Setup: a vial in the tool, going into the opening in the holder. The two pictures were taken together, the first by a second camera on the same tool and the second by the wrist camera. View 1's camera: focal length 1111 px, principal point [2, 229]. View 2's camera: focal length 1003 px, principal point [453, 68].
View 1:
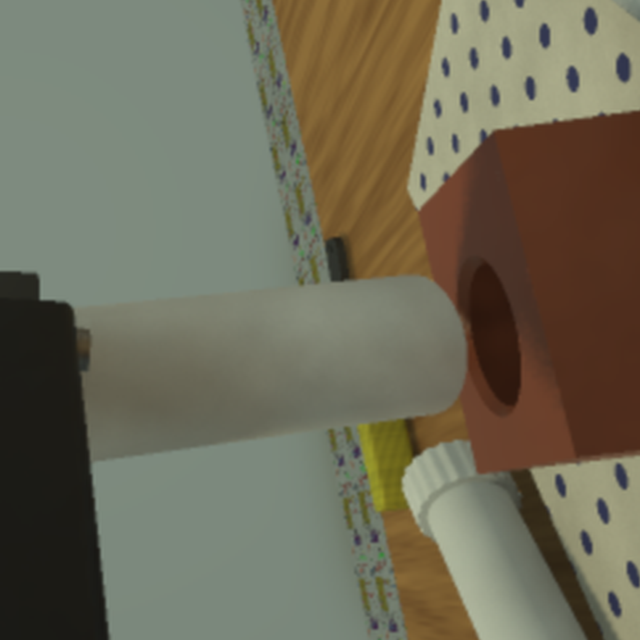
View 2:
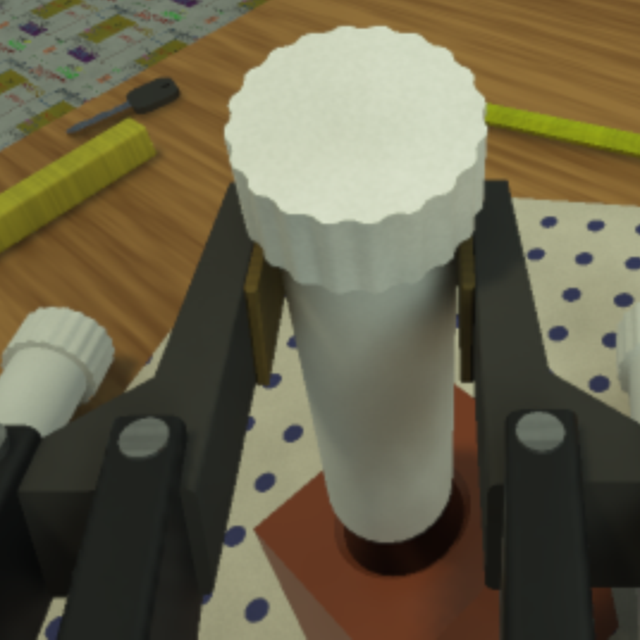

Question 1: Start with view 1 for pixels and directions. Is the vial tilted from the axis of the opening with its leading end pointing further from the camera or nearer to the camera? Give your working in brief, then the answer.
If it were straight, the vial would be seen about 74° from end-on
It's seen about 54° from end-on
Its back end leans 74 - 54 = 20° nearer to the camera, so its leading end points further from the camera
Final answer: further

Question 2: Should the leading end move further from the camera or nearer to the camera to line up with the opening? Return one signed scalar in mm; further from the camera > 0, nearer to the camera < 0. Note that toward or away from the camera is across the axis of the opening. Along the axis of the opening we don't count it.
0.0

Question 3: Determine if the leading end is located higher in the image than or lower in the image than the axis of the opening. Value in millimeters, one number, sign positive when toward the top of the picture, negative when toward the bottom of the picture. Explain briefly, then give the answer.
Leading end at [424, 343], opening at [486, 335]
Gap along the axis ≈ 10.4 mm
Pushed straight in, it lands at [486, 335]
Its miss has a component of 0.1 px toward the bottom of the picture
Scale that way ≈ 5.99 px/mm
Offset = 0.1 / 5.99 = 0.0 mm
Final answer: 0.0
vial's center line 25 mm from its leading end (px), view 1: [293, 359]
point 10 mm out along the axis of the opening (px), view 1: [426, 343]
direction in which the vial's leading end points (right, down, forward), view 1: [0.96, -0.07, 0.28]
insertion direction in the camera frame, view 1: [0.99, -0.13, -0.06]
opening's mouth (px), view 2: [402, 512]
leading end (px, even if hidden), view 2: [389, 479]
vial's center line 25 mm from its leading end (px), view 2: [384, 423]
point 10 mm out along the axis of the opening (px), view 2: [390, 480]
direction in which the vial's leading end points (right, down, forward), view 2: [-0.01, 0.69, 0.73]
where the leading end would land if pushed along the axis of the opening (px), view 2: [402, 513]

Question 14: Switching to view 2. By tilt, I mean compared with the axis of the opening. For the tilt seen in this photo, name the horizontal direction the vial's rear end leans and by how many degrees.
Right, 5°

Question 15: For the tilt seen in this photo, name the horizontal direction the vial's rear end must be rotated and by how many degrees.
Left, 5°
